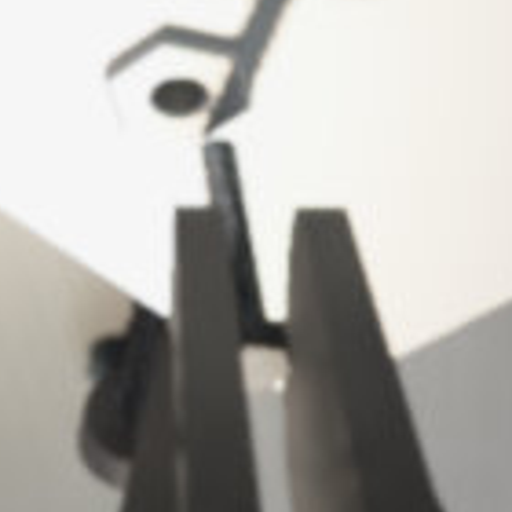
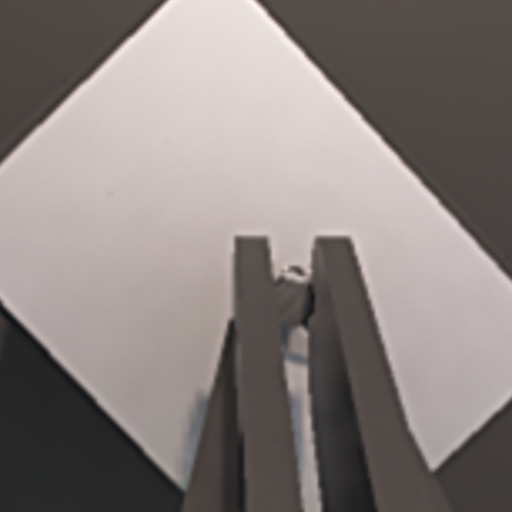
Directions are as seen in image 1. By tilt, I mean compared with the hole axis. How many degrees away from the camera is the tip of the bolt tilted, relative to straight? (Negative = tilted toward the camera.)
3°
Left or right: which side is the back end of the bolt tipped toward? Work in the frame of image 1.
Right
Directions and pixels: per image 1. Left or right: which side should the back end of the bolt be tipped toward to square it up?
Left
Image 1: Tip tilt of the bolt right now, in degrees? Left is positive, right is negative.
+5°
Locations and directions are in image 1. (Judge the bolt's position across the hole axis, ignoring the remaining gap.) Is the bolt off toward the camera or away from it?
away
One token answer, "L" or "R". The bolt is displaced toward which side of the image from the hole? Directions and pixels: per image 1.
R
